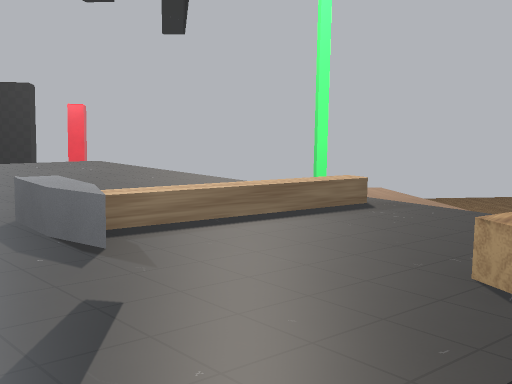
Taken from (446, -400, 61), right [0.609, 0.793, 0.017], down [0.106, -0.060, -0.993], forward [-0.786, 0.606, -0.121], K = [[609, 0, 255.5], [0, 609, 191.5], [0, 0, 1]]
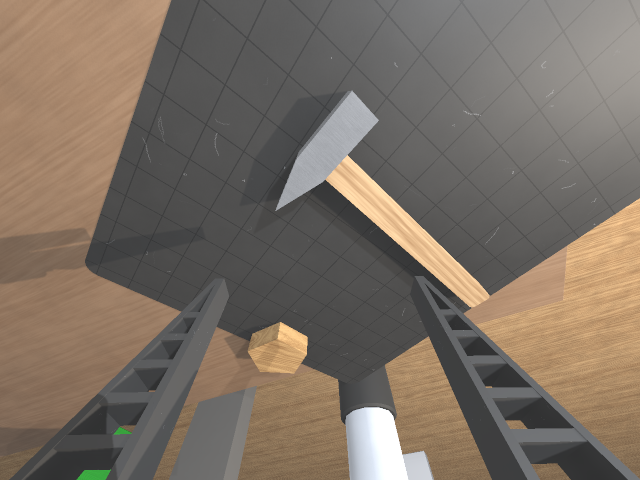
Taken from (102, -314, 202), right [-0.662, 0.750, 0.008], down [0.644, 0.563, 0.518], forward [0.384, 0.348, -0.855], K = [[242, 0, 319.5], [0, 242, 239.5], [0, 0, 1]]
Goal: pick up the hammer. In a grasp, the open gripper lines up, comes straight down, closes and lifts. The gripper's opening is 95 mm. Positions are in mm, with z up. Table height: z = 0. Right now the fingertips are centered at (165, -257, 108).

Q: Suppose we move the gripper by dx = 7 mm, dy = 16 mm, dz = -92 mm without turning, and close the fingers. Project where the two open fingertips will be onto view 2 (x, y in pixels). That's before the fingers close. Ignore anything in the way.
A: (272, 228) and (381, 227)

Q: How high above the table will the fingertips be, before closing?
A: 16 mm

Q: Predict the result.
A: A finger hits the hammer on the way in.

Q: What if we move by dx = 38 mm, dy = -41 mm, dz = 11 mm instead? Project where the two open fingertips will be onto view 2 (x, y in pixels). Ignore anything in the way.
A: (101, 305) and (302, 302)

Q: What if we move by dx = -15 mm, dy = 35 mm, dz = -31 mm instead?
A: (301, 267) and (448, 266)

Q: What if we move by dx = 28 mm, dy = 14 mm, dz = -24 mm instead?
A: (235, 298) and (378, 296)

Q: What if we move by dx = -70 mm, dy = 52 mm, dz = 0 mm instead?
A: (398, 258) and (597, 256)

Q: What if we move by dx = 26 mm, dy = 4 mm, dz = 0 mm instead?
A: (208, 317) and (378, 315)

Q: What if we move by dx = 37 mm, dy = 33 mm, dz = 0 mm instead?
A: (243, 347) and (397, 345)

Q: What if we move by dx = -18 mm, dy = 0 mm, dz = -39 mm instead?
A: (262, 227) and (414, 225)

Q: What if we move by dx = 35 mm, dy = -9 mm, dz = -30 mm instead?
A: (201, 280) and (345, 278)
